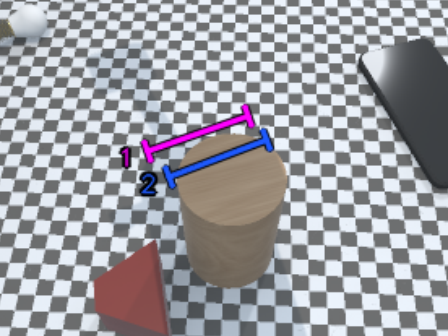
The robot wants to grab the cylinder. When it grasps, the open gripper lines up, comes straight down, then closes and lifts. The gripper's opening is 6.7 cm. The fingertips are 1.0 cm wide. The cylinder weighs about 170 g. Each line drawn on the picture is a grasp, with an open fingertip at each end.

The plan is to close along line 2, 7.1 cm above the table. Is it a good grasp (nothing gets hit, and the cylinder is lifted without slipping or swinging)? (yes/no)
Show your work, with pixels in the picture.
Open fingertips: [169, 176] and [266, 139]
Way in: clear.
The fingers overlap it by 2.1 cm from their tips.
They only catch its edge, so the first finger pushes it aside.
Answer: no
